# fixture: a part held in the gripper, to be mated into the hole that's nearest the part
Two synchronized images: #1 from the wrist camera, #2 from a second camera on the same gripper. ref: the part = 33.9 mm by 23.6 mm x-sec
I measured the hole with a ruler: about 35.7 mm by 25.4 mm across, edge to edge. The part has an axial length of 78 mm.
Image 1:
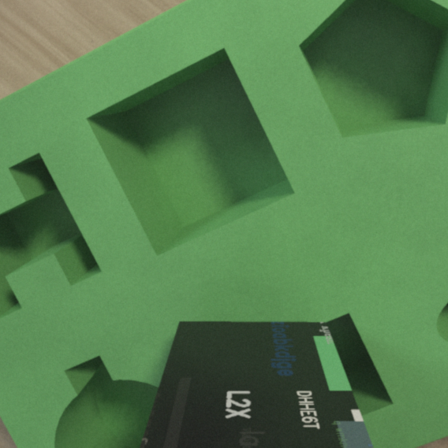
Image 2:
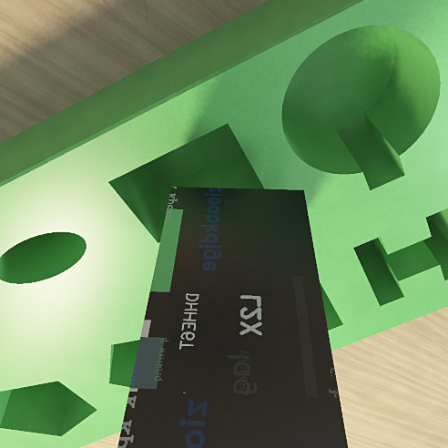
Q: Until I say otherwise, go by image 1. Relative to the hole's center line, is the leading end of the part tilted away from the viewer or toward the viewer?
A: away
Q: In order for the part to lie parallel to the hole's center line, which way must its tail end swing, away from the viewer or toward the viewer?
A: away
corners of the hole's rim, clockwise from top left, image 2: [107, 182], [227, 123], [267, 193], [158, 243]
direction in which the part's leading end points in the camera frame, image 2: [0.02, -0.60, 0.80]
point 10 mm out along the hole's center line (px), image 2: [191, 210]
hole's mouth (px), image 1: [304, 385]
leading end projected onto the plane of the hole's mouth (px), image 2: [233, 205]
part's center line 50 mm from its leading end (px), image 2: [233, 406]
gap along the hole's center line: 6.8 mm
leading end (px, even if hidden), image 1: [252, 369]
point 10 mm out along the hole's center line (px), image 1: [302, 407]
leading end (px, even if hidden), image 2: [236, 220]
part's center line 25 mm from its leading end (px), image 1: [253, 427]
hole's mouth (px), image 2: [190, 187]
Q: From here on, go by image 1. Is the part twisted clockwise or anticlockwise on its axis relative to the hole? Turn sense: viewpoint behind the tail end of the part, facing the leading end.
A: clockwise
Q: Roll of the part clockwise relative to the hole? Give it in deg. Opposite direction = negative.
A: 27
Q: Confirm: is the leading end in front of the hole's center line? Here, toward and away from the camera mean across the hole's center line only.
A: yes
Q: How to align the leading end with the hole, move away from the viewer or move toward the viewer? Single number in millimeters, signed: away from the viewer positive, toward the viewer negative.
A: 5.4
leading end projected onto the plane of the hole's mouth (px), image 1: [255, 355]
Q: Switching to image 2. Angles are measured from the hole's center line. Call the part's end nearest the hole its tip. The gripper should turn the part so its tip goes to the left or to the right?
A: So the tip goes to the left.
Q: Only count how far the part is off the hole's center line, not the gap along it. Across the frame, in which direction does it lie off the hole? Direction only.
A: right
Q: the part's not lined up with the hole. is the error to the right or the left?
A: to the right
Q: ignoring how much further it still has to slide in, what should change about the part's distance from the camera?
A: make it closer
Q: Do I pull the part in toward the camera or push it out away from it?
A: Pull it in toward the camera, 8.0 mm.
